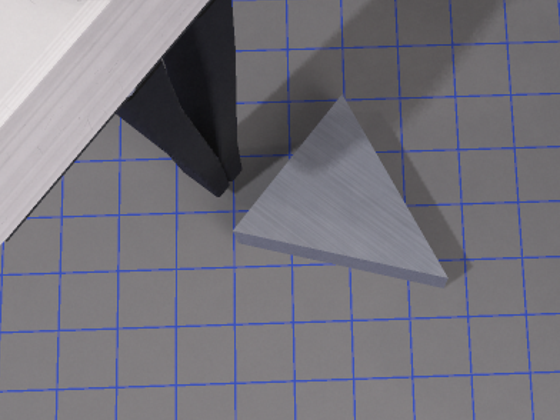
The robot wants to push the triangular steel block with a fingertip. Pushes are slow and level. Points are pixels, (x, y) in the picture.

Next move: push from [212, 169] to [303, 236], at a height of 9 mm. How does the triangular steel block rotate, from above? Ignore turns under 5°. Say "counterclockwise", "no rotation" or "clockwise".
counterclockwise

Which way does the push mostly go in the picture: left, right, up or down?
right
